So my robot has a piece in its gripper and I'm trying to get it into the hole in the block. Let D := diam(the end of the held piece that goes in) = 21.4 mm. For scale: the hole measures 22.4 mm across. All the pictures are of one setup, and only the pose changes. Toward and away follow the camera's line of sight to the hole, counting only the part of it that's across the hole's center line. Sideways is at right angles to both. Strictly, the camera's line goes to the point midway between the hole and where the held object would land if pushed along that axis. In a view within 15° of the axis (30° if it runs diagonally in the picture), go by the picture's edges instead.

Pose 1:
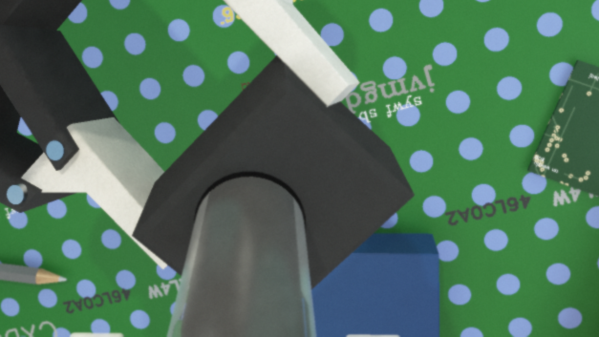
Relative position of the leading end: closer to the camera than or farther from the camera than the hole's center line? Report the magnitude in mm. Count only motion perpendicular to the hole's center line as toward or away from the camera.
0.0 mm

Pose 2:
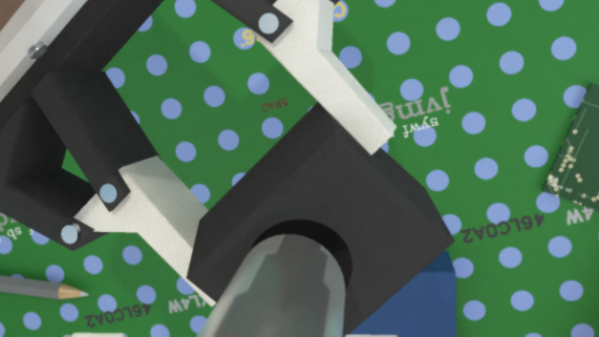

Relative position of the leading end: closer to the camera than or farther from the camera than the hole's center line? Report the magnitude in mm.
0.5 mm closer

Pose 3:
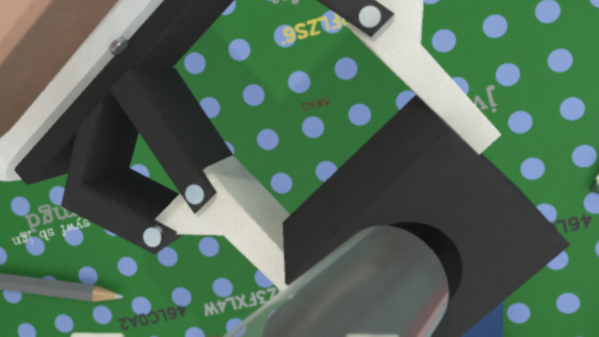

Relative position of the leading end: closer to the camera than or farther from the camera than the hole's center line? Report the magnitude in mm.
4.3 mm closer

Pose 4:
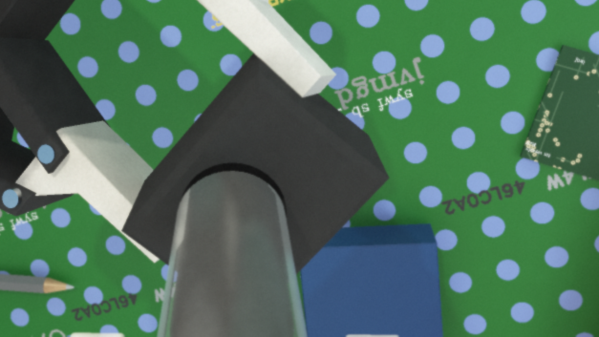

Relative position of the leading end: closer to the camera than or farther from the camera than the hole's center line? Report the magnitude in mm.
1.9 mm closer

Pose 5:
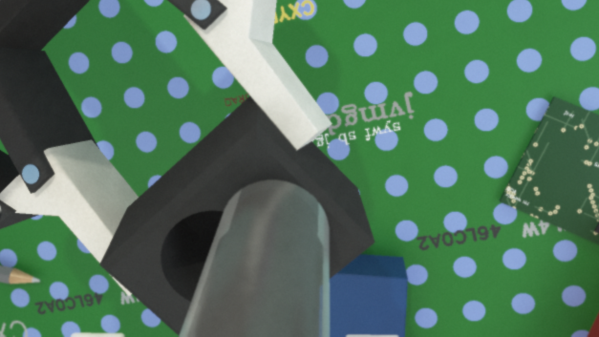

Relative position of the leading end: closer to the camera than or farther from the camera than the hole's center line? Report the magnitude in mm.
9.6 mm closer

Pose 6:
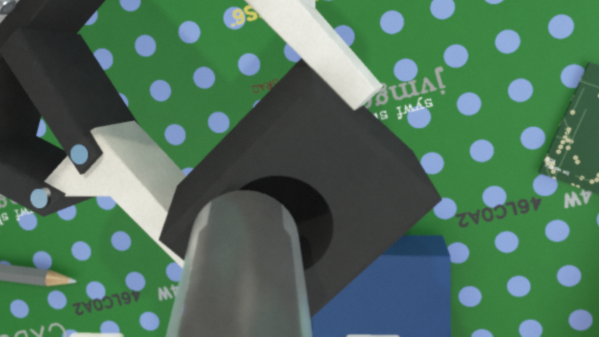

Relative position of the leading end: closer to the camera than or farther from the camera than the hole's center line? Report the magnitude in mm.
2.4 mm farther
